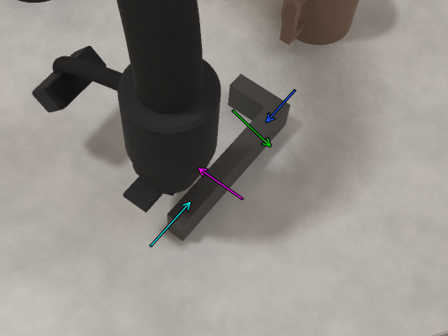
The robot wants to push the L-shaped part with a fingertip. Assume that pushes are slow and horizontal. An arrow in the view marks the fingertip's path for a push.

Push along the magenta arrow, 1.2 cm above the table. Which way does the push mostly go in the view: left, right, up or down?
left

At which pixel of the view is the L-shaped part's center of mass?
(234, 152)

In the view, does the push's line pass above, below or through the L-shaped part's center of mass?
Below it

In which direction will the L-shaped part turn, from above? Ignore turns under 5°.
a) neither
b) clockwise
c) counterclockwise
b
